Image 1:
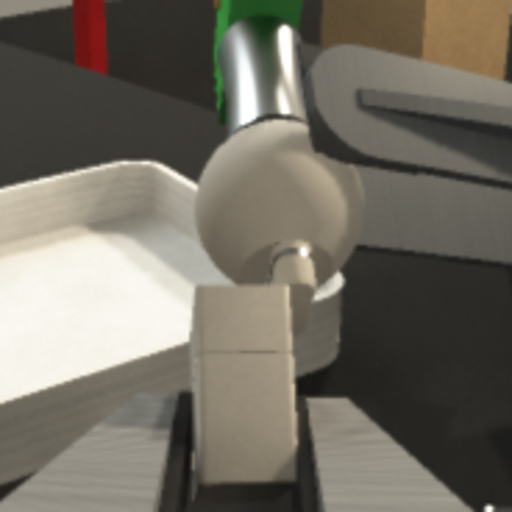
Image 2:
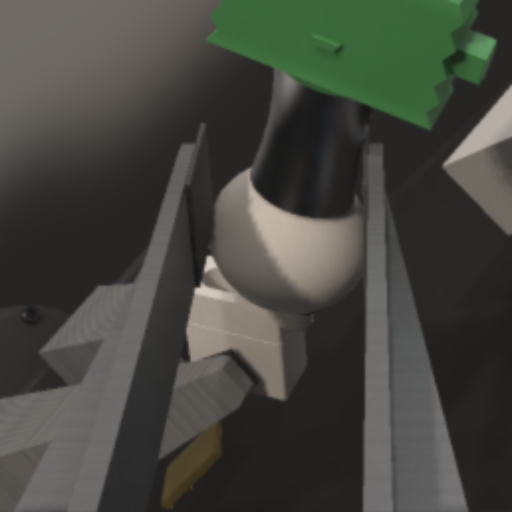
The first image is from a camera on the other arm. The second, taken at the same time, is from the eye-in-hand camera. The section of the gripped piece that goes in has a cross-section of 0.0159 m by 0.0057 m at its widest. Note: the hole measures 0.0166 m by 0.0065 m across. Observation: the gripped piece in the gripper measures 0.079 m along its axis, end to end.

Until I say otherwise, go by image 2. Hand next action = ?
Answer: Tilt the gripped piece's tail end 13 degrees left and 6 degrees to the far side, pivoting on its leading end. Shift the gripped piece 5.5 mm left and 13.7 mm to the far side. Then slide it straight in.
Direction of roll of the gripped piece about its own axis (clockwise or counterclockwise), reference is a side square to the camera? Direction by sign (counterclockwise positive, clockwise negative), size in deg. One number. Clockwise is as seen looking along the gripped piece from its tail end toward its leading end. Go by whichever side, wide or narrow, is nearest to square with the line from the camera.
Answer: -14
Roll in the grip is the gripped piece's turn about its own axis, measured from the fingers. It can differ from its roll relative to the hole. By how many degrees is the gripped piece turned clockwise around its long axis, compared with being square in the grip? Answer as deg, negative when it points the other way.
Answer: +20
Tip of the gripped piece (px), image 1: [291, 312]
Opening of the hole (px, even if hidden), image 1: [235, 312]
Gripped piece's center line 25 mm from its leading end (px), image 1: [276, 182]
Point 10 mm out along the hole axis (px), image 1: [232, 242]
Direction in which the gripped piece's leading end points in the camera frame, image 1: [0.07, 0.87, -0.48]
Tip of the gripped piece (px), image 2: [272, 311]
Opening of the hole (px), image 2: [240, 283]
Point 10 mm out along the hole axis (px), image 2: [236, 243]
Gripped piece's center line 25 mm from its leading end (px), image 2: [295, 213]
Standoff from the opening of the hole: 3.8 mm
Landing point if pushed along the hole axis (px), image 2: [273, 326]
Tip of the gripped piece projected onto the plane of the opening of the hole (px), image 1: [293, 337]
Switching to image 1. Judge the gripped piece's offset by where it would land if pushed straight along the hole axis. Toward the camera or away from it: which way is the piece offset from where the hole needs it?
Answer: Away
